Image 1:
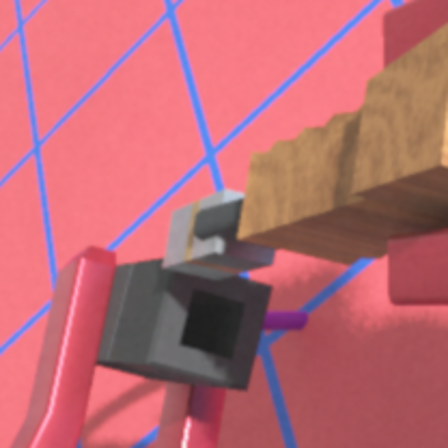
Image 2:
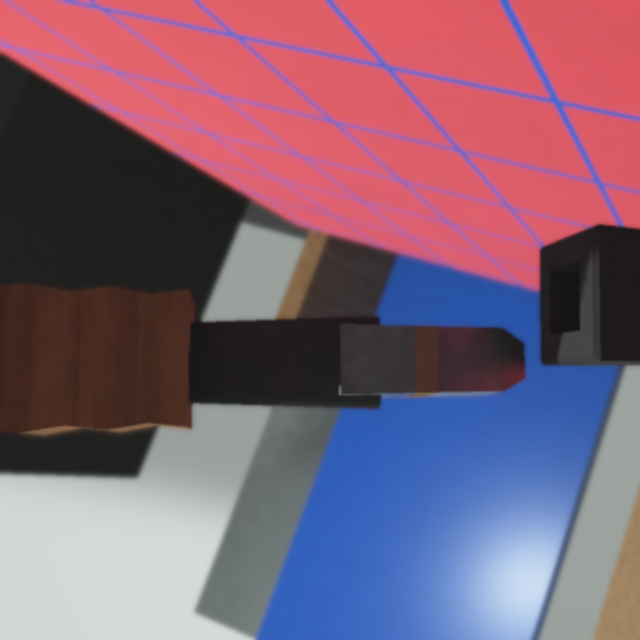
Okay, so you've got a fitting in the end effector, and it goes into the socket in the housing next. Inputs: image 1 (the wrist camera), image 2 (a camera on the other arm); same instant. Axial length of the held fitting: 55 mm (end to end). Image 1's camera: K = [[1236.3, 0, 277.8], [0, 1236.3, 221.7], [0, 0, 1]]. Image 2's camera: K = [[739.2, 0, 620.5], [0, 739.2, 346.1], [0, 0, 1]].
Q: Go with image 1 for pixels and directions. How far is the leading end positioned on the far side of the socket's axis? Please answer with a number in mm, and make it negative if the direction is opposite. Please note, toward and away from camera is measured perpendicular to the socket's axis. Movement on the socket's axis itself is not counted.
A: -3
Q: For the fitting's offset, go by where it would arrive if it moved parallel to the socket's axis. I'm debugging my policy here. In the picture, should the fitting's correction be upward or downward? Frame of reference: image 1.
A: Downward
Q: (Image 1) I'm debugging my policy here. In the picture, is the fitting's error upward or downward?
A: Upward
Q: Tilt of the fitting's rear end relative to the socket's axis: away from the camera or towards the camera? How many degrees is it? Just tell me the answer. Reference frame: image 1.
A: Away, 1°
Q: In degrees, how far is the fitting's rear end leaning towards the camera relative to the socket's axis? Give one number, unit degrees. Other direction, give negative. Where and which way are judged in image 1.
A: -1
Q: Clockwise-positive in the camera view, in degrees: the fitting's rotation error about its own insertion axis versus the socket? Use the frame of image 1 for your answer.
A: -4°
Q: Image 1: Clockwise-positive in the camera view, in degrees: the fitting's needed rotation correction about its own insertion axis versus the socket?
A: 4°
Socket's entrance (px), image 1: (212, 324)
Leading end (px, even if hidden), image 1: (185, 248)
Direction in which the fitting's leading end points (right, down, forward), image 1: [-0.42, 0.13, 0.90]
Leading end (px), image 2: (519, 362)
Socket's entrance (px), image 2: (564, 299)
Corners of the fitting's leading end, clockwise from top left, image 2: (513, 347), (524, 343), (525, 378), (514, 381)
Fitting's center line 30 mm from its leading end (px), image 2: (88, 362)
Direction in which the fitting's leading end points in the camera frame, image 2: [0.89, 0.01, 0.46]
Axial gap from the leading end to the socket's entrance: 1 mm
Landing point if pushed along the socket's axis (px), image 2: (535, 362)
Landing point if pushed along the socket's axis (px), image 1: (180, 249)
